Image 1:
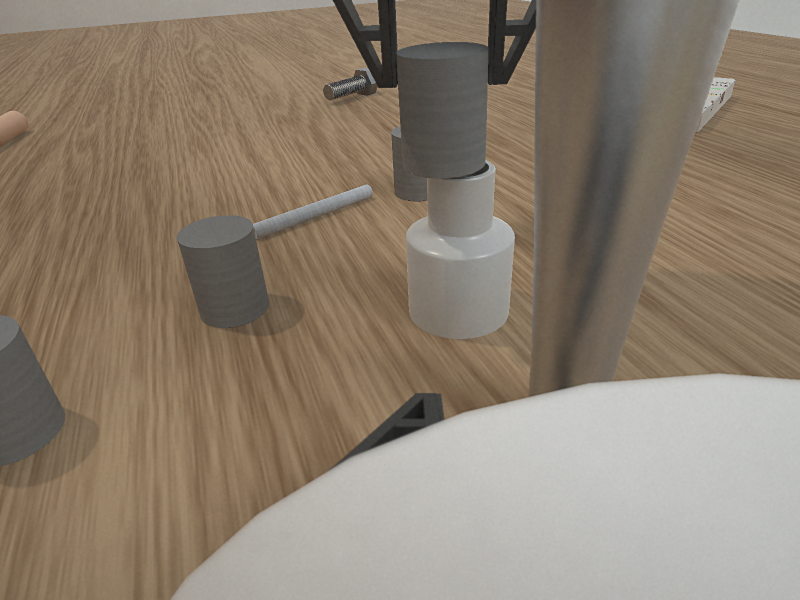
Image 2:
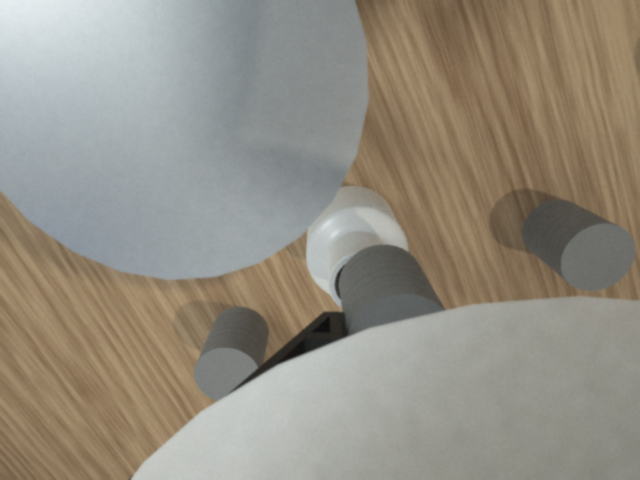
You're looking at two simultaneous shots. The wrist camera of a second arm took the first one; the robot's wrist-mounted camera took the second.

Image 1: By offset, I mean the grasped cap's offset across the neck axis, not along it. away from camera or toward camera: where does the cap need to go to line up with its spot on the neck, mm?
away from camera, 0.9 mm

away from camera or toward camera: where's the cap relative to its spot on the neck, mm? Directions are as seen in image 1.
toward camera, 0.9 mm

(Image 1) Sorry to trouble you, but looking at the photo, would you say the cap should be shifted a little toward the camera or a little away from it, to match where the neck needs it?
away

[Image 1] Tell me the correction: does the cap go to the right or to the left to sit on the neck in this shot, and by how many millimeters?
To the right, 4.9 millimeters

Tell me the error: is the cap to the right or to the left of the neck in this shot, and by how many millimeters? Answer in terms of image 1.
To the left, 4.9 millimeters

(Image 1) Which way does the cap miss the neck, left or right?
left
